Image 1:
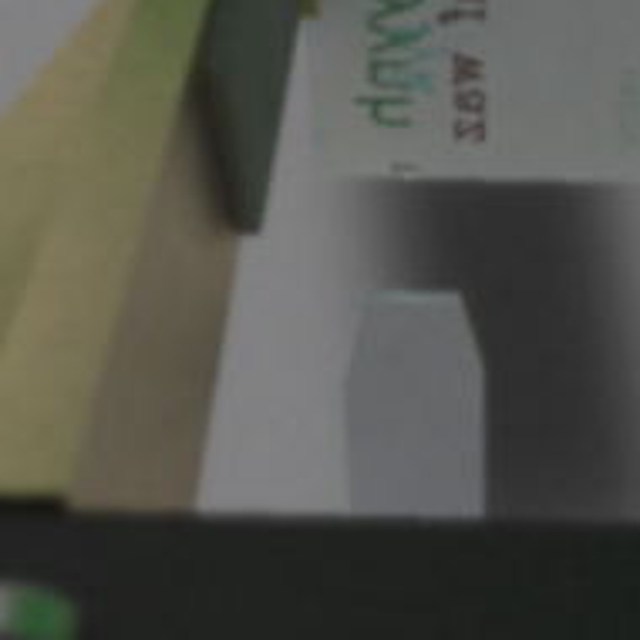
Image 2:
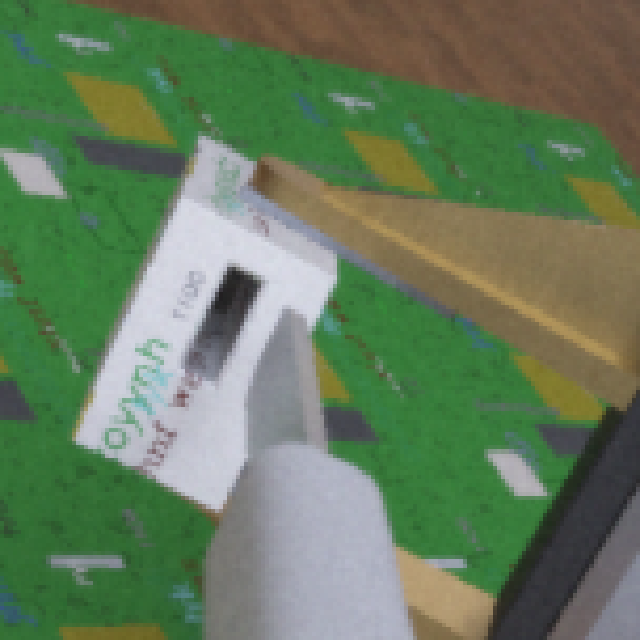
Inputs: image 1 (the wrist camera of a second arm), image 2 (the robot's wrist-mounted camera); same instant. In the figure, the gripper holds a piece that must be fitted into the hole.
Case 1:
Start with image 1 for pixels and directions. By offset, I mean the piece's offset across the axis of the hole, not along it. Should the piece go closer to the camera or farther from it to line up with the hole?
Farther
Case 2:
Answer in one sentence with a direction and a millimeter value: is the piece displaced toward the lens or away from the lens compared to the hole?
It is displaced 4 mm toward the lens.
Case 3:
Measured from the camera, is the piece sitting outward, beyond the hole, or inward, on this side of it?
Inward
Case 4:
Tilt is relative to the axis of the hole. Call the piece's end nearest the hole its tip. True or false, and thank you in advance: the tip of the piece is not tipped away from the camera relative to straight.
False
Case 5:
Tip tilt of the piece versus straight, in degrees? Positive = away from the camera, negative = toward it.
+3°
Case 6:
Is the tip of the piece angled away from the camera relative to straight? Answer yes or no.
yes
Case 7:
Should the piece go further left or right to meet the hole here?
right
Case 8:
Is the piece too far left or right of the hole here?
left
